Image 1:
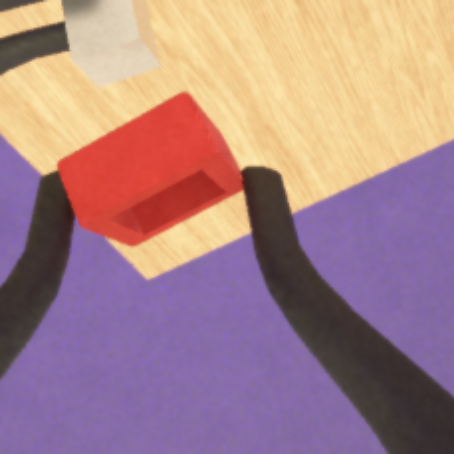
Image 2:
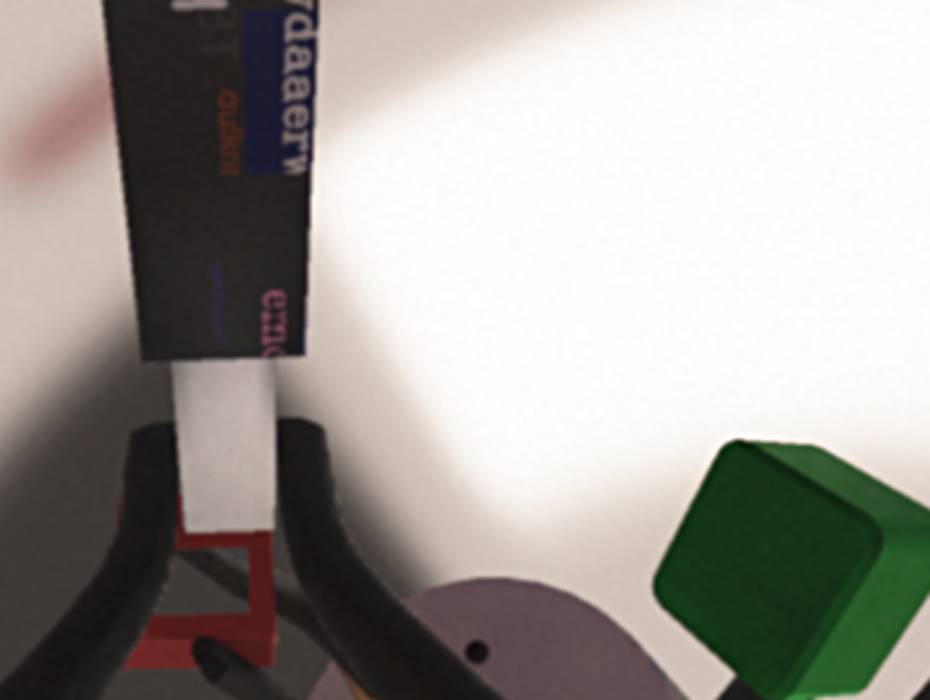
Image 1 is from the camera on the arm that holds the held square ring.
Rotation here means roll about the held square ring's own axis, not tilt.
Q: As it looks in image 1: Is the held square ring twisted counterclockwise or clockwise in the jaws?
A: Counterclockwise
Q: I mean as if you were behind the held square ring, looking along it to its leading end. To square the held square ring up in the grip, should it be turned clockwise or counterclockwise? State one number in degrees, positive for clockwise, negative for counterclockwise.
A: 19.5
